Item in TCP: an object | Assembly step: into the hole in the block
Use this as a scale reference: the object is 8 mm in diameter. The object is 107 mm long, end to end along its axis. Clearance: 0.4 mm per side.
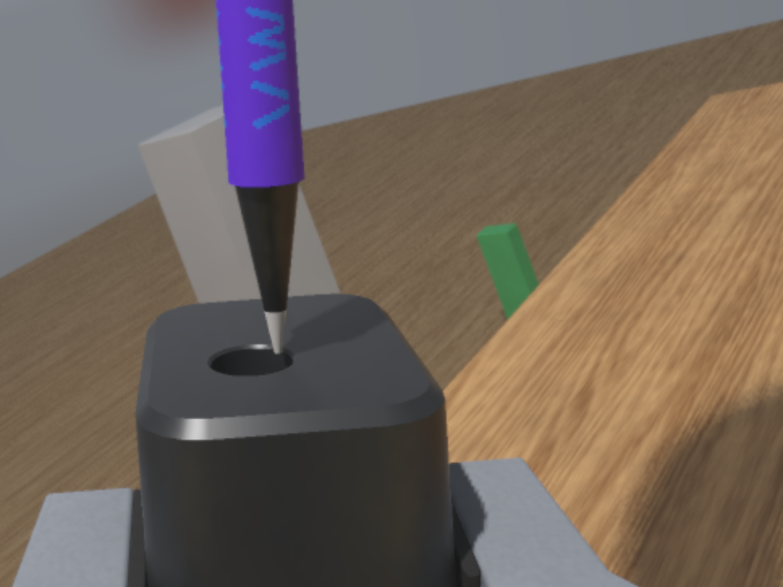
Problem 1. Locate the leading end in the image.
[278, 352]
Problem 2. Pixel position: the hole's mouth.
[251, 359]
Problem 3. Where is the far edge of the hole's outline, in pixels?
[251, 345]
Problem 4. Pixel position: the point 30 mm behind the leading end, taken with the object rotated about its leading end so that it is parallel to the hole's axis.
[259, 70]
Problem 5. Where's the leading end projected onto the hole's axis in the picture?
[251, 354]
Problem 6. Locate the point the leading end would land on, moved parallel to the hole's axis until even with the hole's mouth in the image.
[278, 357]
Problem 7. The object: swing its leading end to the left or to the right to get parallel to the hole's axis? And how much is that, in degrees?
0°
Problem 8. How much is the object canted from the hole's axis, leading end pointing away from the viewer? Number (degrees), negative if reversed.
0
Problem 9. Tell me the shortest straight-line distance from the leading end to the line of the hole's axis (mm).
3 mm
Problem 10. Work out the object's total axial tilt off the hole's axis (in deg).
0°
